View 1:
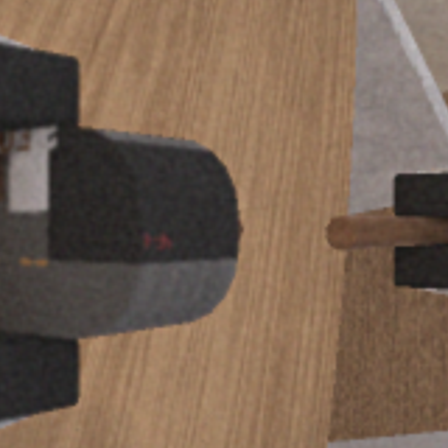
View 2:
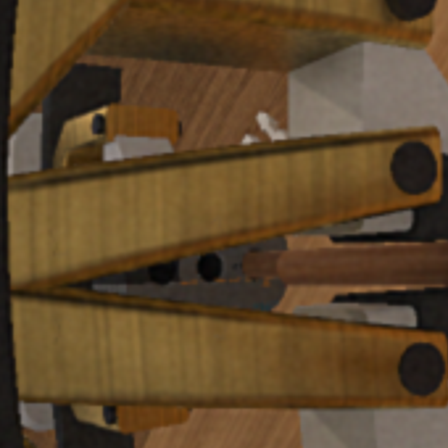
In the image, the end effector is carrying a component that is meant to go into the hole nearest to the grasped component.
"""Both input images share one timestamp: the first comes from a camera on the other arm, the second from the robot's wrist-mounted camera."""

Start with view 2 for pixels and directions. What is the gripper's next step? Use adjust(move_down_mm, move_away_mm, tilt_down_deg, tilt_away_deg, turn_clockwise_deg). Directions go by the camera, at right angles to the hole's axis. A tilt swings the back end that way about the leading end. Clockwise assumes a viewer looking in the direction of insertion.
adjust(-0.4, 0.0, 0, 0, 0)
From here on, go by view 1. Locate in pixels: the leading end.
[340, 233]
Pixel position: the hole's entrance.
[176, 233]
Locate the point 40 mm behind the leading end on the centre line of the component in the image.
[433, 230]
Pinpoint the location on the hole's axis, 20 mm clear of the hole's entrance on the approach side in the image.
[270, 231]
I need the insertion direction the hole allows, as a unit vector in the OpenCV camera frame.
[-0.66, 0.00, -0.75]
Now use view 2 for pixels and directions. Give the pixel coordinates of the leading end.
[289, 267]
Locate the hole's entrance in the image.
[163, 269]
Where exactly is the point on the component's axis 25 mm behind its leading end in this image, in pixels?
[409, 264]
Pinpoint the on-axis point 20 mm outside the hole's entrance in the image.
[218, 267]
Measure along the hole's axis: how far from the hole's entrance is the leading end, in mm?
40.2 mm
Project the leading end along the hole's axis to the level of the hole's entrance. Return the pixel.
[163, 271]
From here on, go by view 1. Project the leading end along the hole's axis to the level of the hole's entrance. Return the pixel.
[175, 237]
